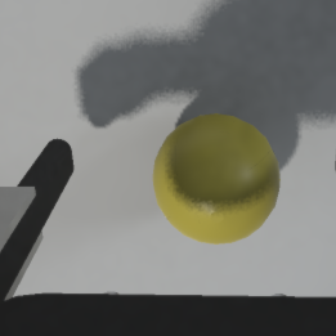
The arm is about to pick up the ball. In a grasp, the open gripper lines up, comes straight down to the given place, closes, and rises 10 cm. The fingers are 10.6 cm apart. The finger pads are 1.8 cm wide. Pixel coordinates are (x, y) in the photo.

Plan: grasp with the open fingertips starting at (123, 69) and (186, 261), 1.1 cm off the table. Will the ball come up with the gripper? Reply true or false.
false
